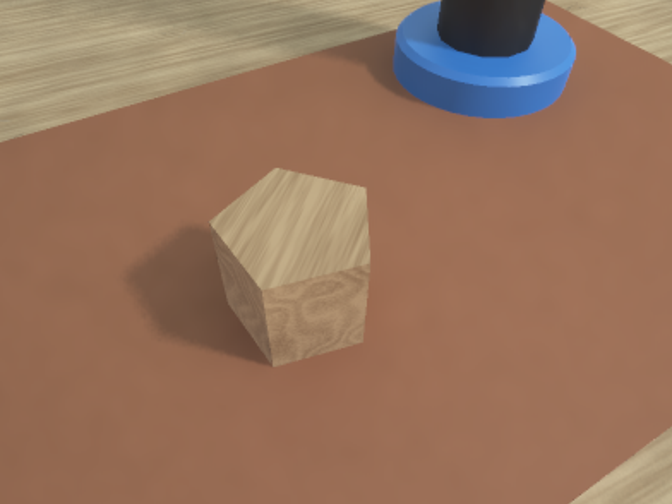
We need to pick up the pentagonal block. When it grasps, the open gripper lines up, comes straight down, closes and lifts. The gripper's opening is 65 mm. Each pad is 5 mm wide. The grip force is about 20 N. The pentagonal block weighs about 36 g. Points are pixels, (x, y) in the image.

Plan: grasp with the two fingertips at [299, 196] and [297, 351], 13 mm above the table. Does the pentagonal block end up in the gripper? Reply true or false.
true
